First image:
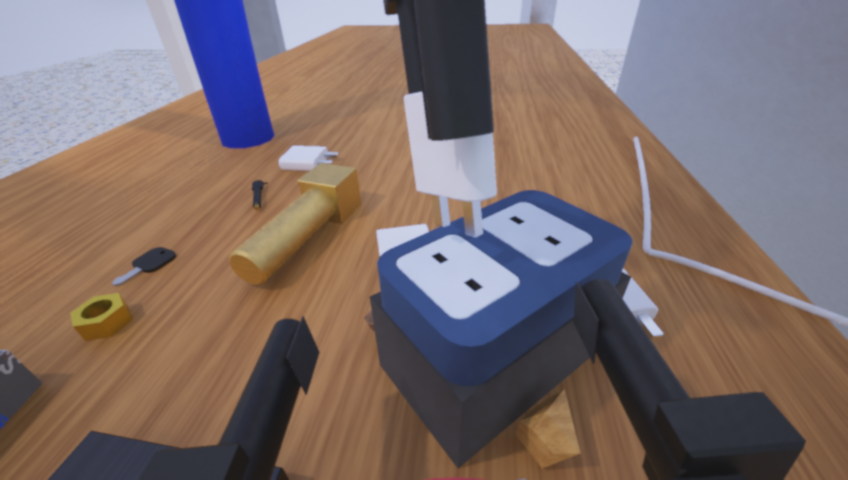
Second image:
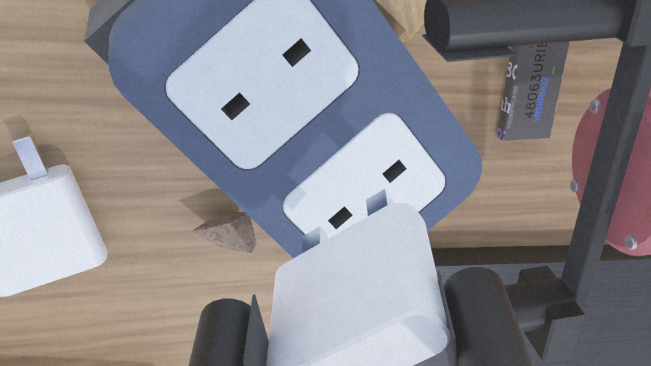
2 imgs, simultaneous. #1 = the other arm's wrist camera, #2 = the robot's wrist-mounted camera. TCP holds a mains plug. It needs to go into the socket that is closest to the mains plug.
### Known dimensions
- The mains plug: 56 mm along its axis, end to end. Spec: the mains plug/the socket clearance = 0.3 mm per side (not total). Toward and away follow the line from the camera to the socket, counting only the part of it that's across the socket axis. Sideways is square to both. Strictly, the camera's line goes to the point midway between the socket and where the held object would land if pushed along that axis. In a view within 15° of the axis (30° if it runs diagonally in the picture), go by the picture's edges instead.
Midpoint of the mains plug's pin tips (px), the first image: (457, 229)
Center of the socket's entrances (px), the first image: (455, 270)
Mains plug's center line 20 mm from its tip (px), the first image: (452, 183)
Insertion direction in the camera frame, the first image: [0.02, 0.81, 0.59]
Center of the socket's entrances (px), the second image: (367, 194)
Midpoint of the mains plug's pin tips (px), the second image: (346, 216)
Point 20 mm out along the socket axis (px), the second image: (391, 224)
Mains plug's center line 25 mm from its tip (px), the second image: (349, 273)
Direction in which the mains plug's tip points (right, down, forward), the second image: [0.00, -0.52, 0.85]
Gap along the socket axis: 13.3 mm
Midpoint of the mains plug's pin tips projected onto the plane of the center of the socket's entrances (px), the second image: (332, 197)
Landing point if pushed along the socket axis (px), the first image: (456, 254)

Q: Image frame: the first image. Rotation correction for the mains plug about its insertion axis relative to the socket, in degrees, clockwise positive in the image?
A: -2

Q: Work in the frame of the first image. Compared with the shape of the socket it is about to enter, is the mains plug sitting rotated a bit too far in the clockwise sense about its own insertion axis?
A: Yes

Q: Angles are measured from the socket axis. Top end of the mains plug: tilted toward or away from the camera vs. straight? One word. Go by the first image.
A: away

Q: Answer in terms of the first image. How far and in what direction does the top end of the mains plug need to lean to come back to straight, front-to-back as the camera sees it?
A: 16° toward the camera

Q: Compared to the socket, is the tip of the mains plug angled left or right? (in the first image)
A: Right.

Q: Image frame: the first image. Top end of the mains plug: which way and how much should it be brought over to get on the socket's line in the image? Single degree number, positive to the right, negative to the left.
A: 8°

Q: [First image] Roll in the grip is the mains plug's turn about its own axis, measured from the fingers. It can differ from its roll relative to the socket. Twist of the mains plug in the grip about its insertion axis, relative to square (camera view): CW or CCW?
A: CCW

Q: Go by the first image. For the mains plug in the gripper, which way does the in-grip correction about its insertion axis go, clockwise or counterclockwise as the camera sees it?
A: clockwise

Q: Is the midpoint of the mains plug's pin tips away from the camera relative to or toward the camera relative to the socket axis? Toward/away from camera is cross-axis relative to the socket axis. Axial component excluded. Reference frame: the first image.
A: Away

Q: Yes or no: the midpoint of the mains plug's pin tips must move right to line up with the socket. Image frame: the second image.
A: Yes

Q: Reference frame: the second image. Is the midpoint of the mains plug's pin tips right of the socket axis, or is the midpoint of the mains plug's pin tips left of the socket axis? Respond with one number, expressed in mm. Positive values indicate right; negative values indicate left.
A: -8.8
